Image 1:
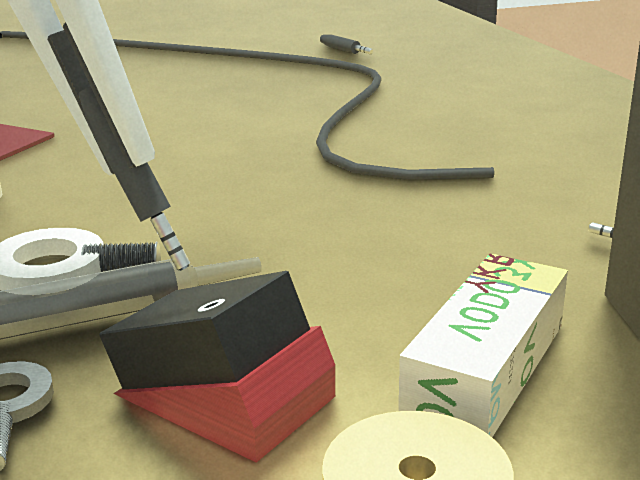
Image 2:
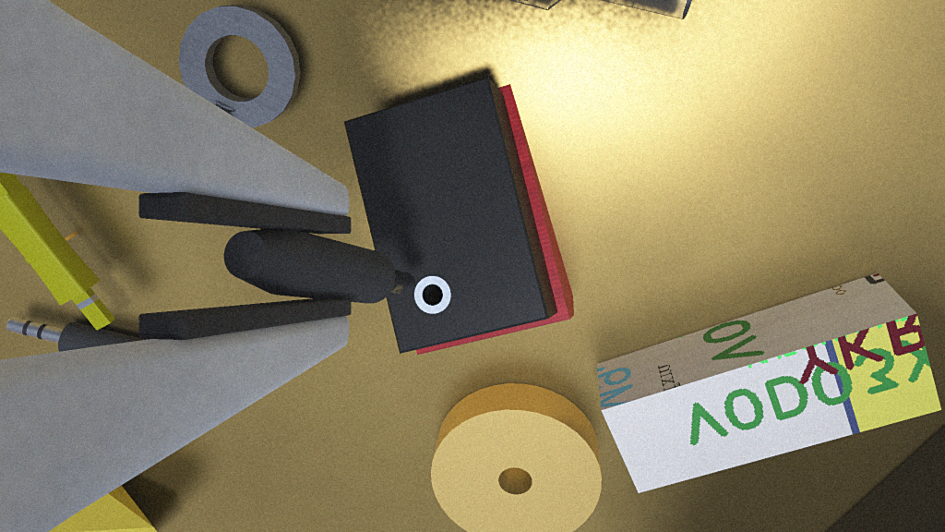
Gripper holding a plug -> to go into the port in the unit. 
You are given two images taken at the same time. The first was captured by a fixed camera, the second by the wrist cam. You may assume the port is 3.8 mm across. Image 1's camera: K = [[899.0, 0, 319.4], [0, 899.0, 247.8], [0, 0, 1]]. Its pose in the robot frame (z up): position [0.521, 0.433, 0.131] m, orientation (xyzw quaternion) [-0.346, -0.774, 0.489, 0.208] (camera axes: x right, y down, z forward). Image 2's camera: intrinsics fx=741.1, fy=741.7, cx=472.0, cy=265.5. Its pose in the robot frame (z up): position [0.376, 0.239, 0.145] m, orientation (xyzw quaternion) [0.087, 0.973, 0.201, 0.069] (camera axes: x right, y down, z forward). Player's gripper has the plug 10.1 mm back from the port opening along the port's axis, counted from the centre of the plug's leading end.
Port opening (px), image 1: (211, 305)
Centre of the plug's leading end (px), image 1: (184, 268)
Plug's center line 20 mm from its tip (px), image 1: (143, 190)
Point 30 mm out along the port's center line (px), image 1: (162, 183)
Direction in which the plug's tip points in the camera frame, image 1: [0.45, 0.88, 0.14]
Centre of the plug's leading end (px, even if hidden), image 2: (406, 283)
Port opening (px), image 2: (432, 294)
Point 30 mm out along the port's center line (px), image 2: (373, 305)
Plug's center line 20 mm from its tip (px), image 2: (352, 273)
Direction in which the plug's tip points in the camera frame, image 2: [0.28, 0.09, 0.95]
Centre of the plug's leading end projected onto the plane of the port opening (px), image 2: (423, 281)
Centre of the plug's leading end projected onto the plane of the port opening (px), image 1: (200, 308)
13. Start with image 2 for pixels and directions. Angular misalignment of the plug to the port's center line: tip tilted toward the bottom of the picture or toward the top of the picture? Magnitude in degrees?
6° down
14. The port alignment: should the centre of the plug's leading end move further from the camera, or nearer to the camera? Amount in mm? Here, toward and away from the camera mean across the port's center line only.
1.3 mm nearer
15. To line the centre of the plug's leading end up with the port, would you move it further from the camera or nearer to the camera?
Nearer
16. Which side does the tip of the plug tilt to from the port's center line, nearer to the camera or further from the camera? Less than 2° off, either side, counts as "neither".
Nearer
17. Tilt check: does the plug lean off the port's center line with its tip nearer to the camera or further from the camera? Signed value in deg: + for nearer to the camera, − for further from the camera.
3
